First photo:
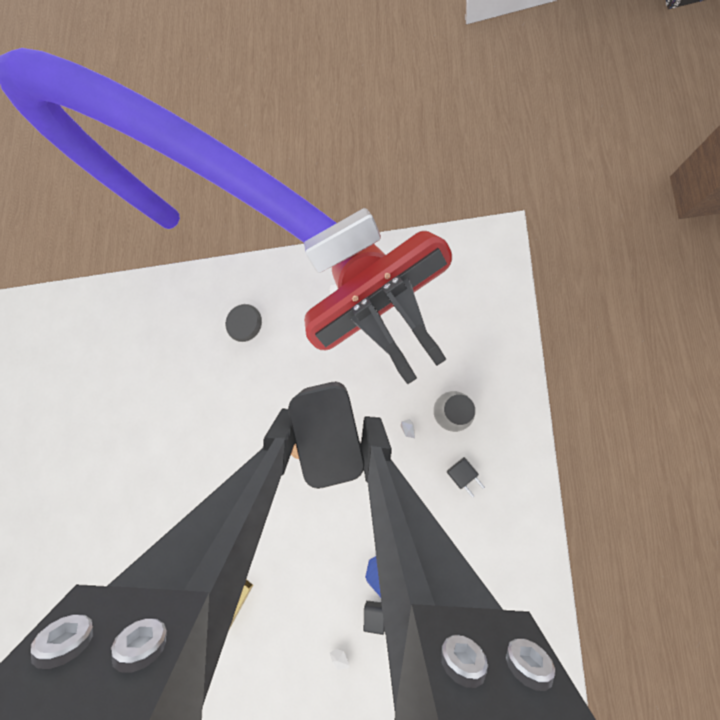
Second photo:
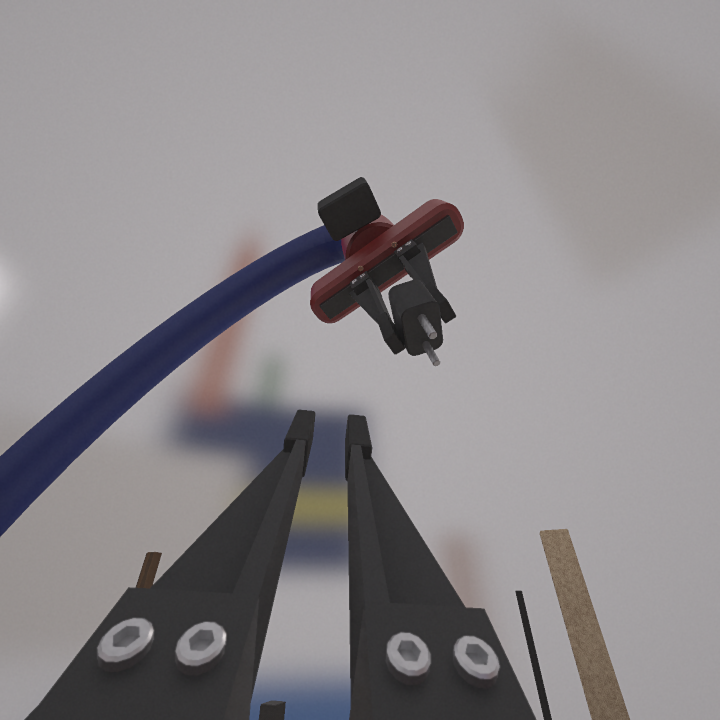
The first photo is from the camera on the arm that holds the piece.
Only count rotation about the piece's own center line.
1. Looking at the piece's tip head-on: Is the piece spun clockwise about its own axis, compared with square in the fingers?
Yes
